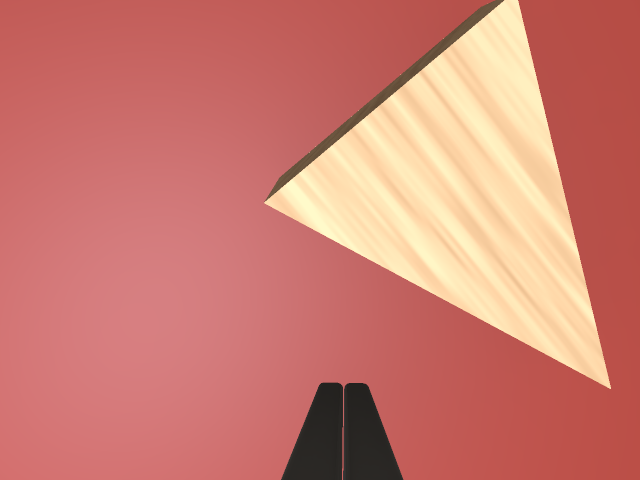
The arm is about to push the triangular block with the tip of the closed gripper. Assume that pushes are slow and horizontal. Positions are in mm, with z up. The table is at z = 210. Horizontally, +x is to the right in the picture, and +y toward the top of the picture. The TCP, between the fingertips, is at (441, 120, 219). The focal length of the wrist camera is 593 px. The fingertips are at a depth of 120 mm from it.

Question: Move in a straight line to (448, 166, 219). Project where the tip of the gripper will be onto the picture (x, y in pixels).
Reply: (382, 195)

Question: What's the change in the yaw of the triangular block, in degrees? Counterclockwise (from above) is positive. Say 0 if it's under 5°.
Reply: -27
